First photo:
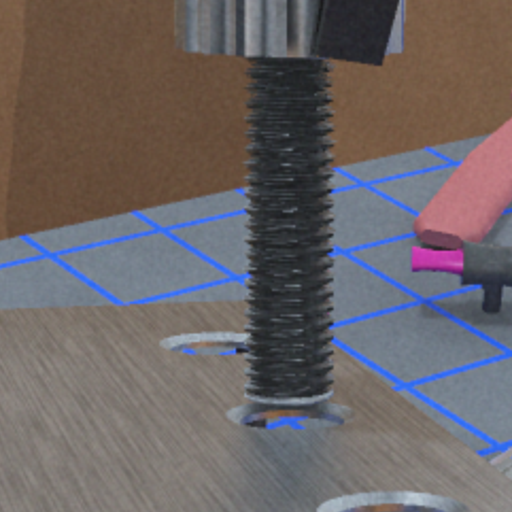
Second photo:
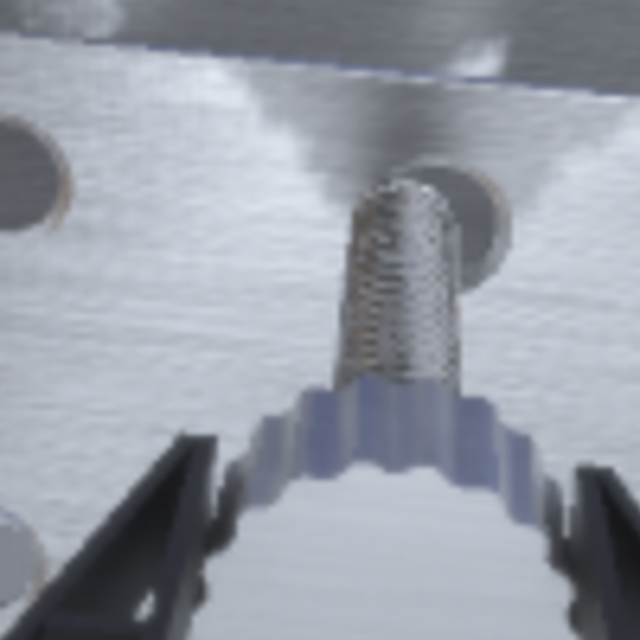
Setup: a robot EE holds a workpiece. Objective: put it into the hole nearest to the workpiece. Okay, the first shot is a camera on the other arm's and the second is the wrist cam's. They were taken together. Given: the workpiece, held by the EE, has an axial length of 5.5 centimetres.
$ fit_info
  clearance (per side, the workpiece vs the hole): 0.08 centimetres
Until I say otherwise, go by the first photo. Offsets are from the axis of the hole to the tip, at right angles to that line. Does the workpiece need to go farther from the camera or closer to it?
Closer to the camera, by 4 mm.
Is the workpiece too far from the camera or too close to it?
Too far from the camera, by 4 mm.
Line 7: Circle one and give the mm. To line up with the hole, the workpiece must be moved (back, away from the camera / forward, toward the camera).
Forward, toward the camera, 4 mm
